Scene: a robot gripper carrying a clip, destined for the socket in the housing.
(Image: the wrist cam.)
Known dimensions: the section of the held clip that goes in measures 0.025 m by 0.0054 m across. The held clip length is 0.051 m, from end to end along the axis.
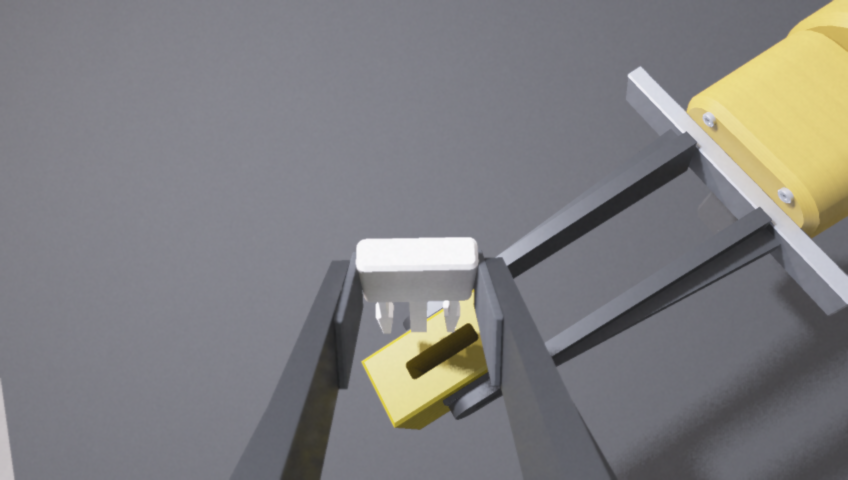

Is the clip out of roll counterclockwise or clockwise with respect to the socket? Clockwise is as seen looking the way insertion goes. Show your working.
Across its leading end, its midline runs from (383, 325) to (454, 324)
Matched to the socket, that would run from (387, 341) to (449, 308)
So it's rolled about 27° clockwise
Answer: Clockwise

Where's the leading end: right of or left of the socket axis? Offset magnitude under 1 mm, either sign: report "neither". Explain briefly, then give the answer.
Leading end at (418, 324), socket at (441, 351)
Gap along the axis ≈ 12.4 mm
Pushed straight in, it lands at (429, 331)
Its miss has a component of 12.3 px left
Scale that way ≈ 2.89 px/mm
Offset = 12.3 / 2.89 = 4.3 mm
Answer: Left

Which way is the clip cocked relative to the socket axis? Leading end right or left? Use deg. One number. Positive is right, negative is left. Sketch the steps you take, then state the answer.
Leading end at (418, 324)
50 mm back along its center line: (417, 255)
If it were straight, that would be at (358, 285)
The difference has a component of 54.7 px right
At about 3.96 px/mm, that's 54.7 / 3.96 = 13.8 mm
Its back end leans asin(13.8 / 50) = 16° that way, so its leading end points left
Answer: -16

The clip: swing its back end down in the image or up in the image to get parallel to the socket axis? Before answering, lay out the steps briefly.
Leading end at (418, 324)
50 mm back along its center line: (417, 255)
If it were straight, that would be at (358, 285)
The difference has a component of 28.4 px up in the image
At about 4.01 px/mm, that's 28.4 / 4.01 = 7.1 mm
Its back end leans asin(7.1 / 50) = 8° that way, so its leading end points down in the image
Answer: Down

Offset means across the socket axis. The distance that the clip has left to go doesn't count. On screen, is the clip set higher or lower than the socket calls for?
higher

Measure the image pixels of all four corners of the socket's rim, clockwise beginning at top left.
(403, 363), (469, 321), (480, 338), (413, 381)

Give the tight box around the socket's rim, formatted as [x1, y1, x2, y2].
[403, 321, 480, 381]

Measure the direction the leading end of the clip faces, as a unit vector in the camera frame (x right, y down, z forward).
[0.00, 0.47, 0.89]

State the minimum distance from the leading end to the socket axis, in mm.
7.9 mm
